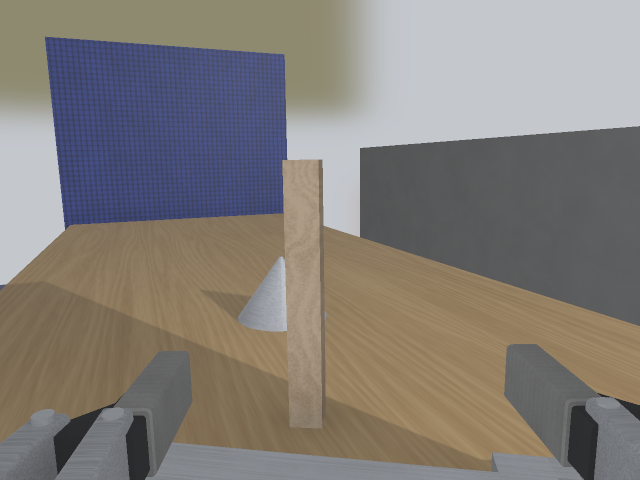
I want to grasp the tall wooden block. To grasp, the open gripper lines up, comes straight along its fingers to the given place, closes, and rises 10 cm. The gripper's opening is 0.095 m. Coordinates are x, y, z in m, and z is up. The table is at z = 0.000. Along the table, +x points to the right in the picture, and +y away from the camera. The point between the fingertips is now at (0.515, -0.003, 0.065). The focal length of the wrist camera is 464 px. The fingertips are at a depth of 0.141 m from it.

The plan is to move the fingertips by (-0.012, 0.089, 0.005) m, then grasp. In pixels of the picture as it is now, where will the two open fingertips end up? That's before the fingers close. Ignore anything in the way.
(215, 286) and (409, 282)

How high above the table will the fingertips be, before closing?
0.069 m

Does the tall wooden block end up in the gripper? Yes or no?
Yes

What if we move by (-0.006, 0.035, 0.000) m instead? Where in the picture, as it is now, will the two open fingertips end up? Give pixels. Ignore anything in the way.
(200, 335) and (451, 330)
